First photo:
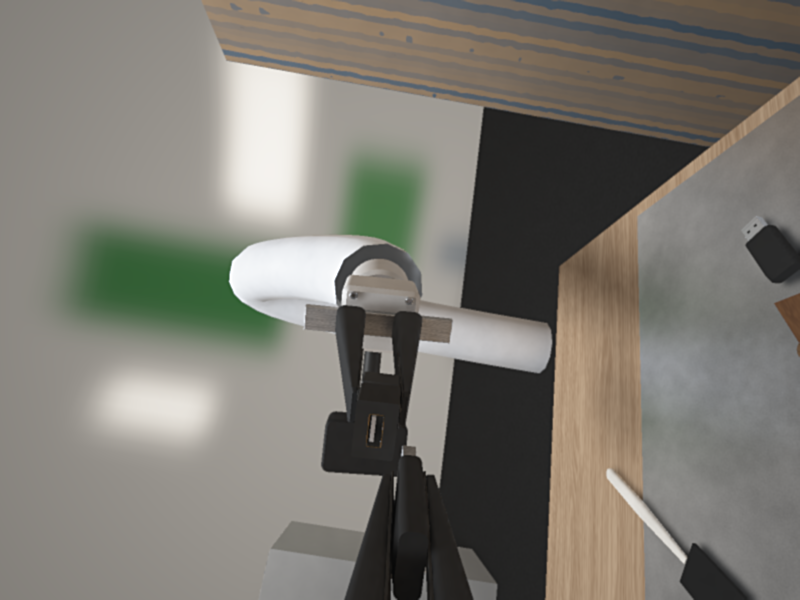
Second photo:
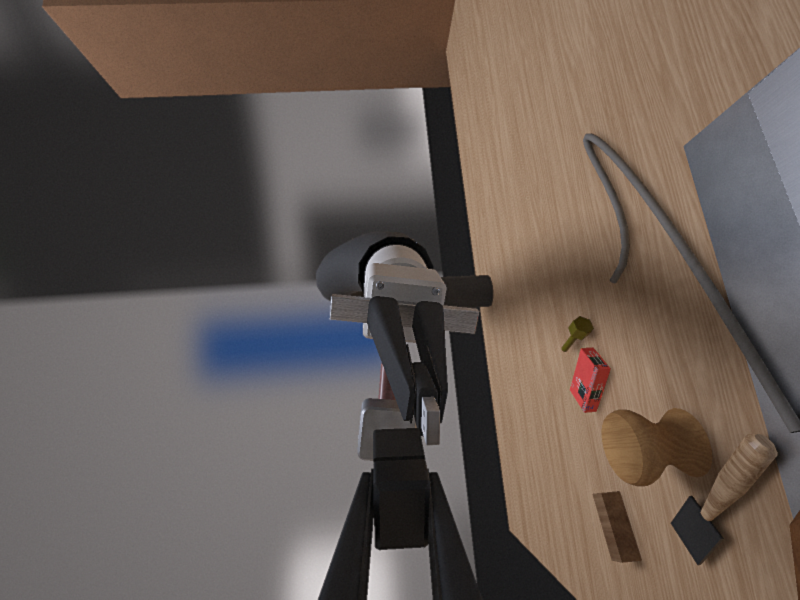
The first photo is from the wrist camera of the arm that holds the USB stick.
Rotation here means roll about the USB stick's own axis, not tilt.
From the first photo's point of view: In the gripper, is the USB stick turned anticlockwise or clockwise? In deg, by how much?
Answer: 7° clockwise
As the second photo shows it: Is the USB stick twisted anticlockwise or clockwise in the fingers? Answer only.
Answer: anticlockwise
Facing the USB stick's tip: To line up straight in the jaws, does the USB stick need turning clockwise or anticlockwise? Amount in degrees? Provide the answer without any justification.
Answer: 7° clockwise
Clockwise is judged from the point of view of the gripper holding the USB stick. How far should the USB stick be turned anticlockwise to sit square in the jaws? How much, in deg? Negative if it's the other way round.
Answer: 7
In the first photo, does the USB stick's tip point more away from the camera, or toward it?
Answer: away
